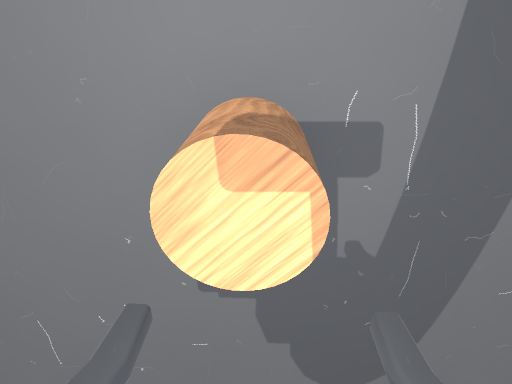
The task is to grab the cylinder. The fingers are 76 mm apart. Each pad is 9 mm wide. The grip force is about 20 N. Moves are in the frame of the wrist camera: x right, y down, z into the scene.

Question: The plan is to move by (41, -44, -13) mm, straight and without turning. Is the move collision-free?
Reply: Yes

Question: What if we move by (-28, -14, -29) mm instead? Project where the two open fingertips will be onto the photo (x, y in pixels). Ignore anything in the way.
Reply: (6, 302) and (300, 311)

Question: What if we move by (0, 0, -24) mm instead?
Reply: (124, 347) and (404, 357)

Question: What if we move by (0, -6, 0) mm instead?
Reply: (151, 297) and (371, 304)

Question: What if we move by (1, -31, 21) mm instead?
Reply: (170, 219) and (354, 224)

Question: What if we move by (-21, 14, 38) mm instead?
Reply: (133, 313) and (296, 318)
